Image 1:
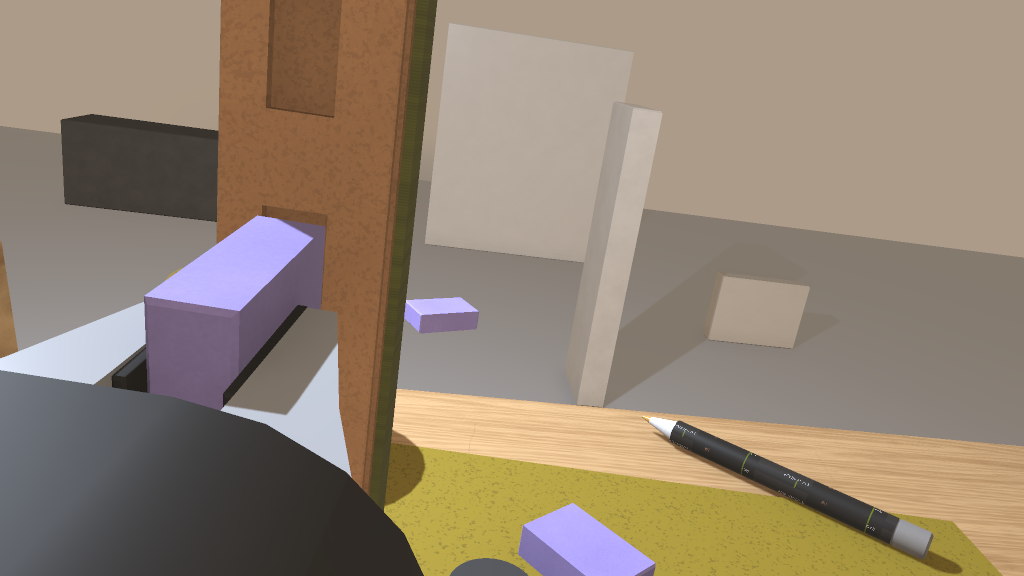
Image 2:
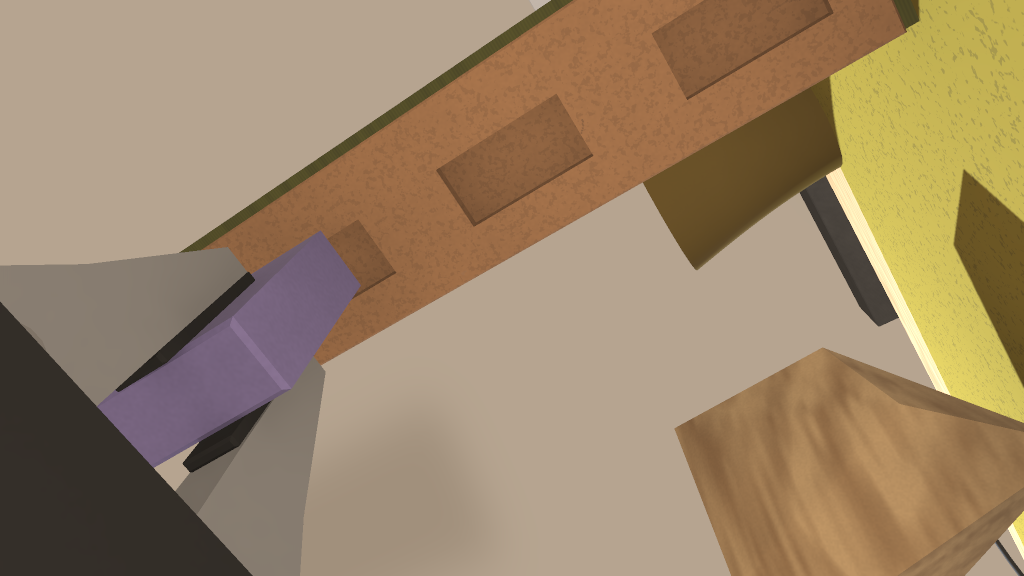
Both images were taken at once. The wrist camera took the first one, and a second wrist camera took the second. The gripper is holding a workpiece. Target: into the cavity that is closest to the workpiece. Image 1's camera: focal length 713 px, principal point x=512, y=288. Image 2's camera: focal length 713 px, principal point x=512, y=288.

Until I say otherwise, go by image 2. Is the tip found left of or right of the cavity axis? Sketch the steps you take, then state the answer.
Tip at x=287, y=290, cavity at x=326, y=277
Gap along the axis ≈ 11.9 mm
Pushed straight in, it lands at x=310, y=268
Its miss has a component of 15.0 px left
Scale that way ≈ 4.78 px/mm
Offset = 15.0 / 4.78 = 3.1 mm
So: left

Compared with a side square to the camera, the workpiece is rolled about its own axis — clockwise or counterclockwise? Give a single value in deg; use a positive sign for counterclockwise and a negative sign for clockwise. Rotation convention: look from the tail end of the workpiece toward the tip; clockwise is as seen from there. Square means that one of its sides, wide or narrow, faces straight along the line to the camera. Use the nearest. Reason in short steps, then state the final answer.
Across its tip, its midline runs from x=269, y=267 to x=304, y=313
Square to the camera, that would run from x=264, y=271 to x=309, y=309
So it's rolled about 14° clockwise
So: -14

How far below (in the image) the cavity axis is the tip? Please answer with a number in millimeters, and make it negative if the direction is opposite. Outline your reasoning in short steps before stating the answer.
Tip at x=287, y=290, cavity at x=326, y=277
Gap along the axis ≈ 11.9 mm
Pushed straight in, it lands at x=310, y=268
Its miss has a component of 8.9 px up in the image
Scale that way ≈ 4.63 px/mm
Offset = 8.9 / 4.63 = 1.9 mm
So: -1.9

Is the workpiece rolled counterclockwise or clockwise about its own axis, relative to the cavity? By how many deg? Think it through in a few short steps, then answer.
Across its tip, its midline runs from x=269, y=267 to x=304, y=313
Matched to the cavity, that would run from x=269, y=267 to x=305, y=313
So it's rolled about 1° clockwise
So: clockwise, 1°

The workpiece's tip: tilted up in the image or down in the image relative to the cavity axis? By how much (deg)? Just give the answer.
down, 1°

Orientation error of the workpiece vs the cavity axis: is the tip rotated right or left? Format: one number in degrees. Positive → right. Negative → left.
-4

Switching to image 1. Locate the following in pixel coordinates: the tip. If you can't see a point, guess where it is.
x=290, y=285

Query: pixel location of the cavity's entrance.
x=291, y=273

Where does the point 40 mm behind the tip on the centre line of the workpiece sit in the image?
x=191, y=392

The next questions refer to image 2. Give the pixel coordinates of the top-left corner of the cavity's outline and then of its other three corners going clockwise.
x=258, y=282, x=358, y=219, x=396, y=272, x=297, y=331

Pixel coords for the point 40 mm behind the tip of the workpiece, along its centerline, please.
x=187, y=398

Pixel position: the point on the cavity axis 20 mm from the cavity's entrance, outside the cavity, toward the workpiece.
x=287, y=318

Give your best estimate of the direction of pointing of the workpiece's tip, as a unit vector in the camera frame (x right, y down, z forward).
[0.04, -0.36, 0.93]

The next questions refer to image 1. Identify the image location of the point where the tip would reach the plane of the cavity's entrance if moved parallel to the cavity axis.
x=308, y=268

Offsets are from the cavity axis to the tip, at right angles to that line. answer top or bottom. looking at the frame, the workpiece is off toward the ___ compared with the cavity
top
